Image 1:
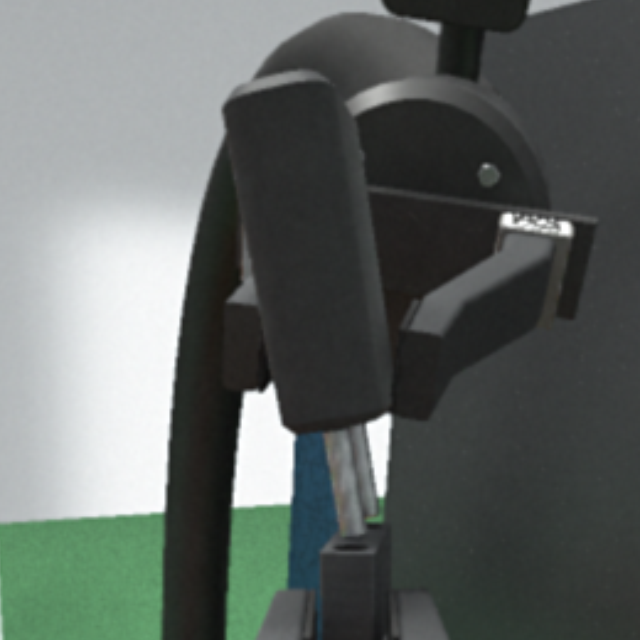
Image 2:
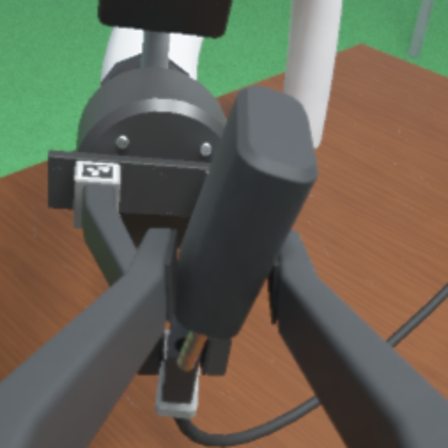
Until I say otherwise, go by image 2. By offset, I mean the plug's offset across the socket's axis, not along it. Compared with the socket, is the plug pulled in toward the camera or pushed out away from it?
Pulled in
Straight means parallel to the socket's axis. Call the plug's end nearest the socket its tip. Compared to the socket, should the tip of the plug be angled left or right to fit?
Right.
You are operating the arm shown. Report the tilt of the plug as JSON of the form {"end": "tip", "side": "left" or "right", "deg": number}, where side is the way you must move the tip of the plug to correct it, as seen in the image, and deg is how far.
{"end": "tip", "side": "right", "deg": 10}
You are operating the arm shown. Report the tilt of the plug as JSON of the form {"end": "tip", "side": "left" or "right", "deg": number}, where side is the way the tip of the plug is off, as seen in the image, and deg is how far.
{"end": "tip", "side": "left", "deg": 10}
